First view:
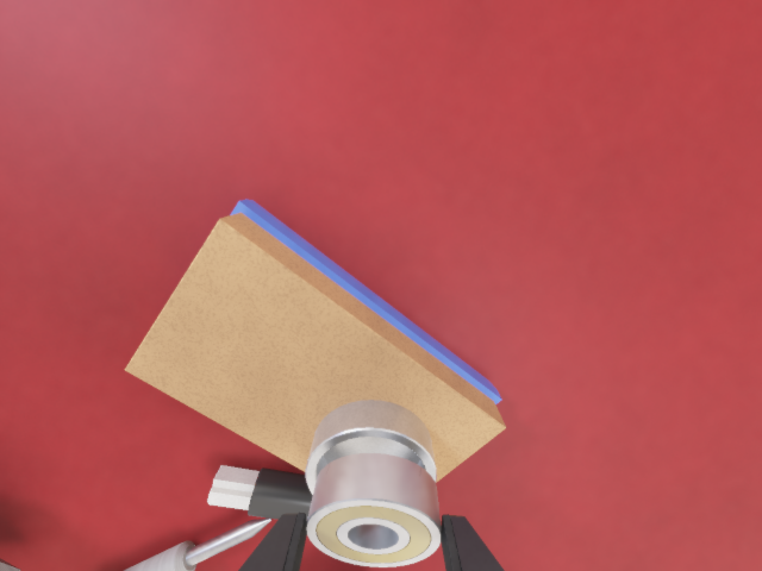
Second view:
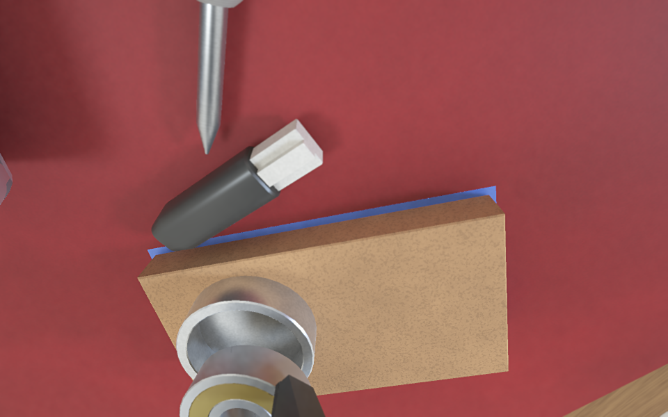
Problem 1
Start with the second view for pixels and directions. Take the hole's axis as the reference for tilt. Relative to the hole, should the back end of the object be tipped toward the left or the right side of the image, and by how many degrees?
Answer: Toward the right side, 6 degrees

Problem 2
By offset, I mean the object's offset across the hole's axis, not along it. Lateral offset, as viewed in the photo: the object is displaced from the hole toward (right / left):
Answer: Right

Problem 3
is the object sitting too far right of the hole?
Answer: yes

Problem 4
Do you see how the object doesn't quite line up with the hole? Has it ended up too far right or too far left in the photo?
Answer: It's ended up too far right.

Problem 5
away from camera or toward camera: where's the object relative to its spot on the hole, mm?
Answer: away from camera, 4.2 mm

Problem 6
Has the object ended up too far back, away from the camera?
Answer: Yes

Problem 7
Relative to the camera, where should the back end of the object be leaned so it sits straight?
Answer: Away from the camera

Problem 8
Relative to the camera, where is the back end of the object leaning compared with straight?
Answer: Toward the camera
